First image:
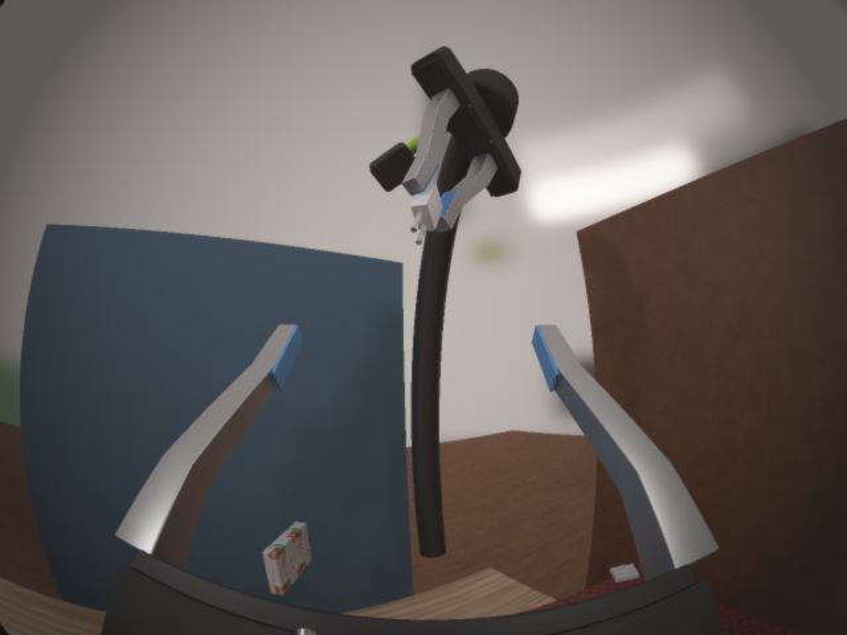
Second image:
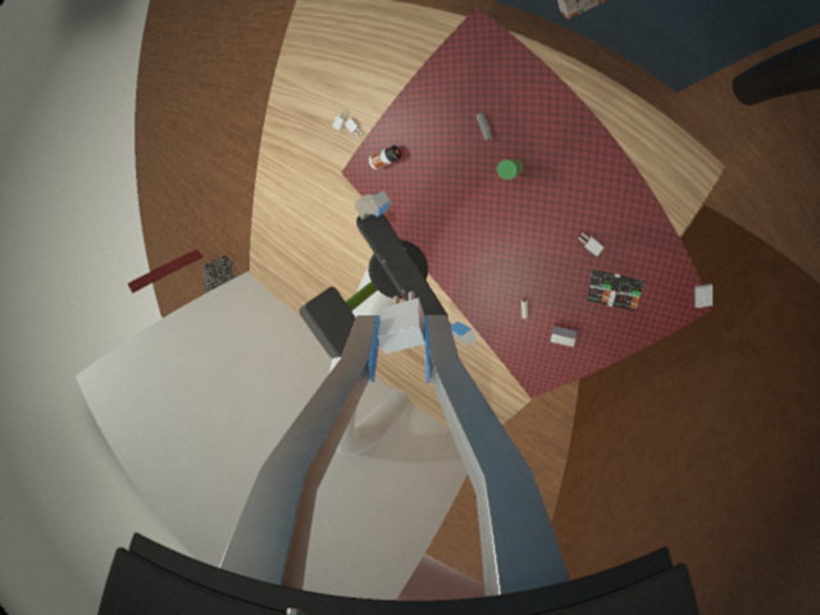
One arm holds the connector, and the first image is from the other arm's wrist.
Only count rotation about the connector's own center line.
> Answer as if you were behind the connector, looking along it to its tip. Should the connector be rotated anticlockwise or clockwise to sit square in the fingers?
Clockwise
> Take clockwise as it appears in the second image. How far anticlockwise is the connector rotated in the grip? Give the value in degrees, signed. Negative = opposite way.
+18
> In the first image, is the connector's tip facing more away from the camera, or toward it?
Toward
